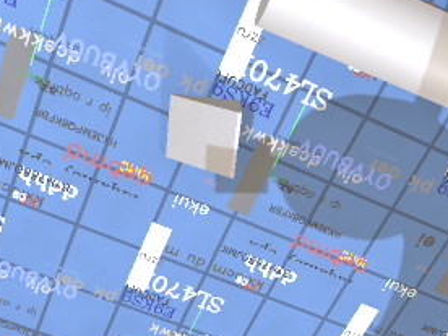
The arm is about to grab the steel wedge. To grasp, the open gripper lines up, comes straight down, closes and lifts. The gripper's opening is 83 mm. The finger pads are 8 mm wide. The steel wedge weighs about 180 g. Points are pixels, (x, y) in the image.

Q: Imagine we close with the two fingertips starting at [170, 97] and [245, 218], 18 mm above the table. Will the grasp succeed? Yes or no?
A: No
